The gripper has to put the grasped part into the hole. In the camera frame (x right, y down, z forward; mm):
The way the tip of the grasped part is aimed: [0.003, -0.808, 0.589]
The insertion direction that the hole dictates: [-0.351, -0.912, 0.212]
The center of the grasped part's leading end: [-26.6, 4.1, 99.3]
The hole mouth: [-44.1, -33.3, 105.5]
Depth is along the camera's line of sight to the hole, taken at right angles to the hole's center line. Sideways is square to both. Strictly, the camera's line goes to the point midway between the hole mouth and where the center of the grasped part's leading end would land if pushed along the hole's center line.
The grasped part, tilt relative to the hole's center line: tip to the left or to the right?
Right
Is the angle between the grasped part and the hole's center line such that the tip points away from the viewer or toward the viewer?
Away
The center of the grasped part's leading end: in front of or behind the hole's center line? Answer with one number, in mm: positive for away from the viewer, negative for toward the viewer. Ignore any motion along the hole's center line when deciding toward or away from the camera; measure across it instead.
1.8
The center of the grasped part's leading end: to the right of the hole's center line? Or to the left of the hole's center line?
Right
